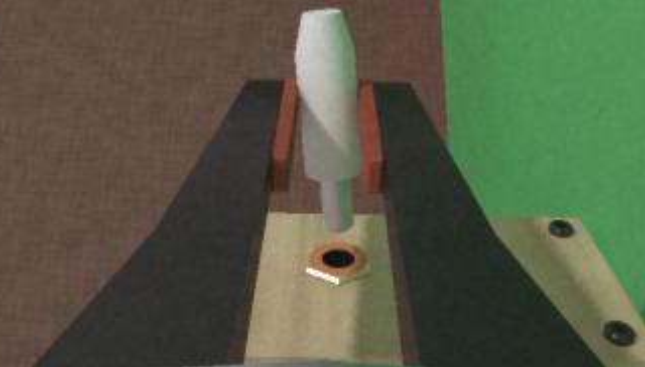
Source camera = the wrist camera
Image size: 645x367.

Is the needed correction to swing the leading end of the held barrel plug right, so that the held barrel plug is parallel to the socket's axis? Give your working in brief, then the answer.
Leading end at [338, 228]
30 mm back along its center line: [326, 66]
If it were straight, that would be at [342, 72]
The difference has a component of 17.2 px left
At about 5.82 px/mm, that's 17.2 / 5.82 = 3.0 mm
Its rear end leans asin(3.0 / 30) = 6° that way, so its leading end points right
Answer: No

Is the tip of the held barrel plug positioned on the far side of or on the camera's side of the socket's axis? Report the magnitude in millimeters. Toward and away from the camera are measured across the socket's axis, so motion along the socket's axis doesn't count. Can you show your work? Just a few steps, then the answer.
Leading end at [338, 228], socket at [338, 258]
Gap along the axis ≈ 6.4 mm
Pushed straight in, it lands at [338, 258]
Its miss has a component of 0.0 px towards the camera
Scale that way ≈ 3.14 px/mm
Offset = 0.0 / 3.14 = 0.0 mm
Answer: 0.0 mm

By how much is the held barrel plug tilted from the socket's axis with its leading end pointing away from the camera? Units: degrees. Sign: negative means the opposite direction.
-7
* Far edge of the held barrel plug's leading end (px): [339, 223]
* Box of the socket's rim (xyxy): [321, 249, 355, 268]
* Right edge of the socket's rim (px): [355, 259]
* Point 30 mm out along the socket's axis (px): [341, 107]
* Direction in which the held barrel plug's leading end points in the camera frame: [0.07, 0.98, 0.17]
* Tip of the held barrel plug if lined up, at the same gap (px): [338, 228]
